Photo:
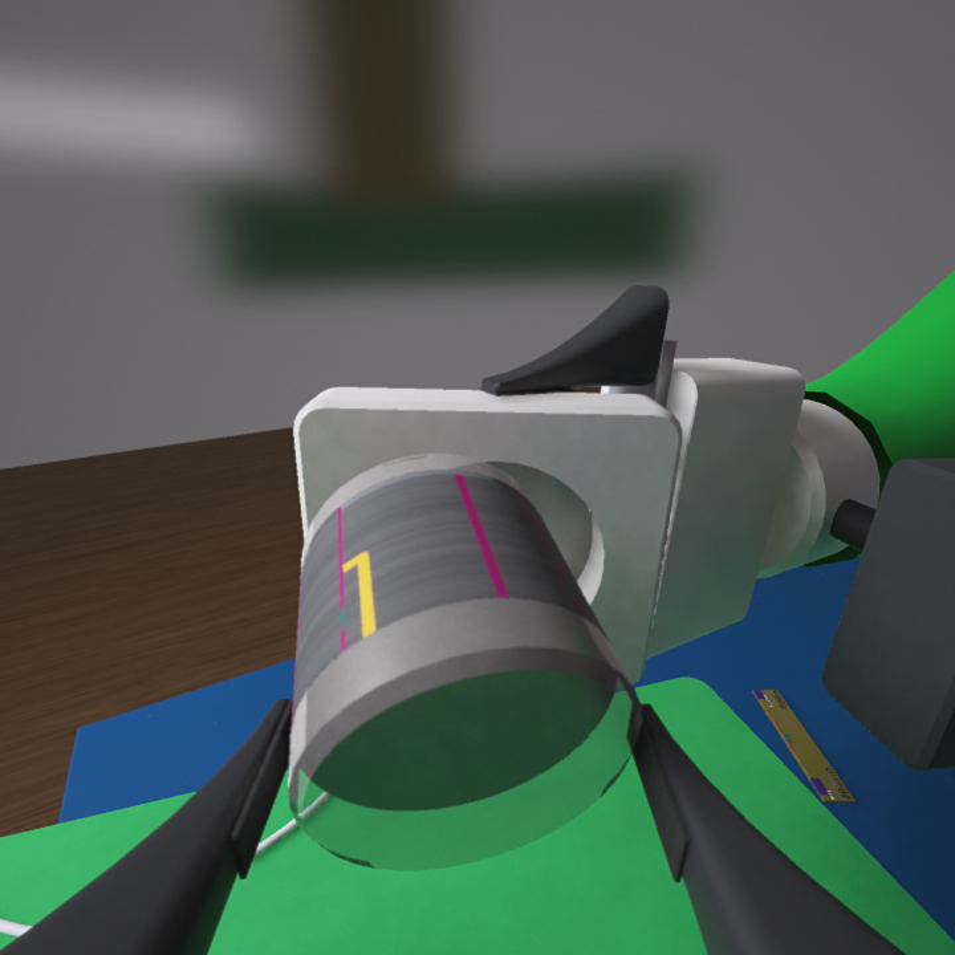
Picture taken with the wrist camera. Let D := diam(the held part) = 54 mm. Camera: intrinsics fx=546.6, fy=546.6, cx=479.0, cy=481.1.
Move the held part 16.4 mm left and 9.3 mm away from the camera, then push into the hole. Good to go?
No. That move goes the wrong way. Swing the held part's rear end 13.1° left and 11.5° toward the camera, pivoting on its leading end. Shift the held part 16.4 mm right and 9.3 mm away from the camera. Then push it straight in.
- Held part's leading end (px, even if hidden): (426, 551)
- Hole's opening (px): (493, 565)
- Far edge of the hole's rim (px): (487, 656)
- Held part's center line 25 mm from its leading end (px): (445, 634)
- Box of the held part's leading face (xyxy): [312, 457, 530, 629]
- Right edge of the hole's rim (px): (602, 570)
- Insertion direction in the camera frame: [-0.01, -0.36, 0.93]
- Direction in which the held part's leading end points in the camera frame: [-0.23, -0.53, 0.82]
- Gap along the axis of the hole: 11.1 mm
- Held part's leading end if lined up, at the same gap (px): (495, 589)
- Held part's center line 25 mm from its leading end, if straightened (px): (415, 615)
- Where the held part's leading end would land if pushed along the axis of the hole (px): (429, 530)
